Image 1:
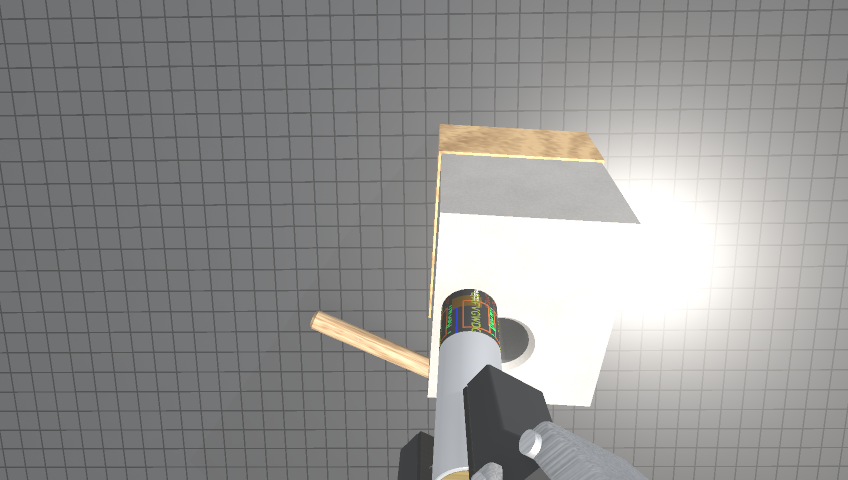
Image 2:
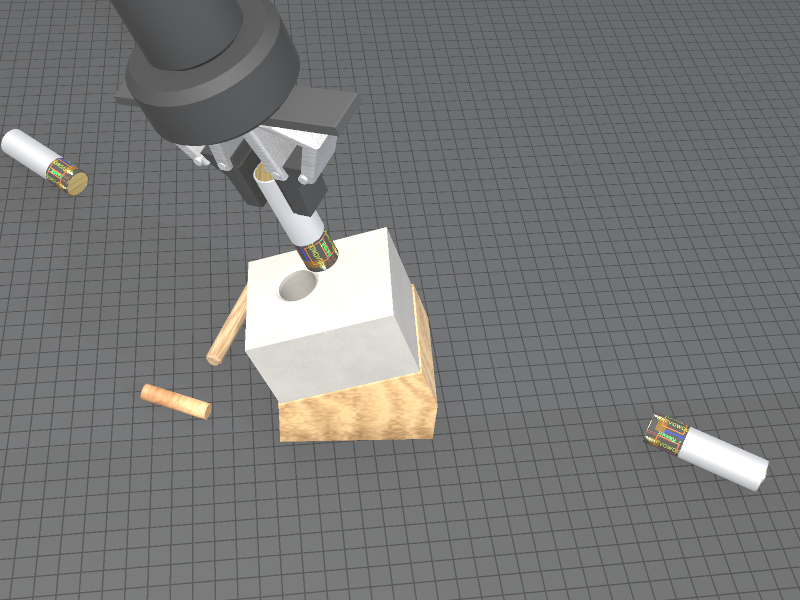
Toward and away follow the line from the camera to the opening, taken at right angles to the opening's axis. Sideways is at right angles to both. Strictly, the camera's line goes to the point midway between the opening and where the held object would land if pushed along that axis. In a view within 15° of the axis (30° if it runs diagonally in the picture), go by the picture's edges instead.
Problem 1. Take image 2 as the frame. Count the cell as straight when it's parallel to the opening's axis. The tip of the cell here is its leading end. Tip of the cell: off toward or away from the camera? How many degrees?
Toward, 2°
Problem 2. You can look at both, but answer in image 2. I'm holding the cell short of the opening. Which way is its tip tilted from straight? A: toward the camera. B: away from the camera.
A
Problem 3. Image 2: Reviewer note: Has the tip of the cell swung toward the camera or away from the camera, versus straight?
The tip has swung 2° toward the camera.
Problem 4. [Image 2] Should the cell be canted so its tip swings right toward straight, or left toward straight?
Left
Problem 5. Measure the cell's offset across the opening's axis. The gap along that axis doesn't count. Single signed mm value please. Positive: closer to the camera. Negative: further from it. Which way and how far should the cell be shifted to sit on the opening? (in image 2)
6
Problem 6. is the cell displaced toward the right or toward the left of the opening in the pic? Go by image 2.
toward the right
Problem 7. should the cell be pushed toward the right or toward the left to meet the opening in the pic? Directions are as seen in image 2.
toward the left
